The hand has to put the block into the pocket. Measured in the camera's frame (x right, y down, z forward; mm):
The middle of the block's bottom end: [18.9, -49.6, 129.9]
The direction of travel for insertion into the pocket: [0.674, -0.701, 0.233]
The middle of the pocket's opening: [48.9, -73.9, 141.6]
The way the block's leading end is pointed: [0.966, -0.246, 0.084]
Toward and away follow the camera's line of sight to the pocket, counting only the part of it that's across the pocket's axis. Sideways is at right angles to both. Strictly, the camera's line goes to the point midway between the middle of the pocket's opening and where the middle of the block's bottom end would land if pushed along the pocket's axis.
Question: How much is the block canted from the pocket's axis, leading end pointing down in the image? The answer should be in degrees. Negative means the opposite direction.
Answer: 30

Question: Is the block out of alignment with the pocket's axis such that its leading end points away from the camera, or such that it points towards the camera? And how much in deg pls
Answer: towards, 13 degrees

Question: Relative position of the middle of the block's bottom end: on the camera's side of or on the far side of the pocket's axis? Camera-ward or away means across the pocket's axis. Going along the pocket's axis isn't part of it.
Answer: camera's side

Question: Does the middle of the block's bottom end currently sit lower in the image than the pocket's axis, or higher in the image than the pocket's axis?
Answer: higher
